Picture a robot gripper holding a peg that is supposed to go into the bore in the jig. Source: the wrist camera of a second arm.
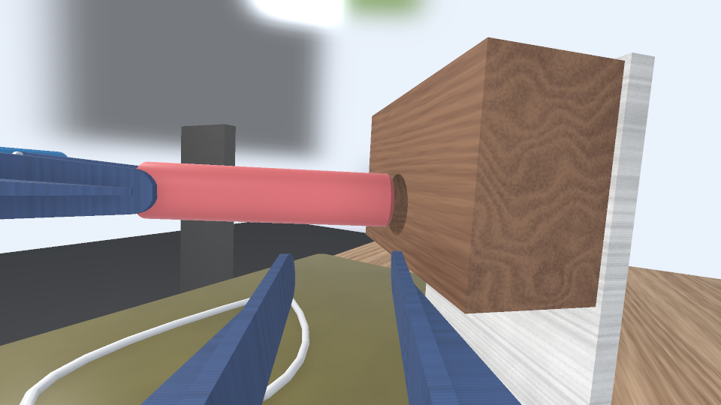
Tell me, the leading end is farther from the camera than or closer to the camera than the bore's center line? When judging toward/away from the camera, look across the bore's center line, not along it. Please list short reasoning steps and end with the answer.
Leading end at (389, 200), bore at (396, 204)
Gap along the axis ≈ 1.6 mm
Pushed straight in, it lands at (392, 200)
Its miss has a component of 3.9 px farther from the camera
Scale that way ≈ 0.66 px/mm
Offset = 3.9 / 0.66 = 5.9 mm
Answer: farther
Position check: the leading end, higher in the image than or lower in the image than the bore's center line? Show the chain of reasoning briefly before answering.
Leading end at (389, 200), bore at (396, 204)
Gap along the axis ≈ 1.6 mm
Pushed straight in, it lands at (392, 200)
Its miss has a component of 4.0 px up in the image
Scale that way ≈ 1.98 px/mm
Offset = 4.0 / 1.98 = 2.0 mm
Answer: higher
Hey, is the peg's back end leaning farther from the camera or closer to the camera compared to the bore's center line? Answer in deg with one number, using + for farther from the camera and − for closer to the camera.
7
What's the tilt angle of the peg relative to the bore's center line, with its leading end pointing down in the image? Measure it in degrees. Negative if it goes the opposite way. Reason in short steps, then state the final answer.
Leading end at (389, 200)
50 mm back along its center line: (290, 196)
If it were straight, that would be at (289, 196)
The difference has a component of 0.7 px up in the image
At about 2.06 px/mm, that's 0.7 / 2.06 = 0.3 mm
Its back end leans asin(0.3 / 50) = 0° that way
Answer: 0
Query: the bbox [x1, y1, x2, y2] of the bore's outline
[386, 174, 407, 235]
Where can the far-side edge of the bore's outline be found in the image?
(386, 204)
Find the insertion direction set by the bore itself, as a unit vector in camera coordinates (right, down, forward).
[0.97, 0.03, 0.22]
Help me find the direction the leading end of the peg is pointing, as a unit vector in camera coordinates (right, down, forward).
[0.99, 0.04, 0.10]
